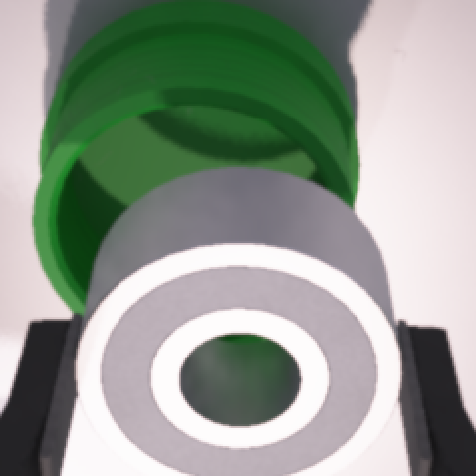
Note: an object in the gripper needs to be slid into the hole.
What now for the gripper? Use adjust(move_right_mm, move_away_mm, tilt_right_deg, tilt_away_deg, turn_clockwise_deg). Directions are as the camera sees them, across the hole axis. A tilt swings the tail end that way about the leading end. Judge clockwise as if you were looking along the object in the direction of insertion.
adjust(-7.1, 0.4, 0, 0, 0)

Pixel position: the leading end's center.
(242, 298)

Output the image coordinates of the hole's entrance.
(196, 235)

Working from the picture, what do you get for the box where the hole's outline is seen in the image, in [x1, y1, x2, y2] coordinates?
[55, 109, 334, 346]

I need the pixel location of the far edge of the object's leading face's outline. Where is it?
(234, 411)

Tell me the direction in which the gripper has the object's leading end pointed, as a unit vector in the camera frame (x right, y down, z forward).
[-0.06, -0.57, 0.82]

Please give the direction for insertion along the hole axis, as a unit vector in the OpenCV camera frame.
[-0.06, -0.57, 0.82]

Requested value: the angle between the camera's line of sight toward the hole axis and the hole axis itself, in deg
32°

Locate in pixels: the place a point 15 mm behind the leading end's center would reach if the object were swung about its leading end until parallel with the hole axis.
(240, 363)

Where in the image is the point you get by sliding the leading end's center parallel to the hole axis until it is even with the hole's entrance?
(243, 236)
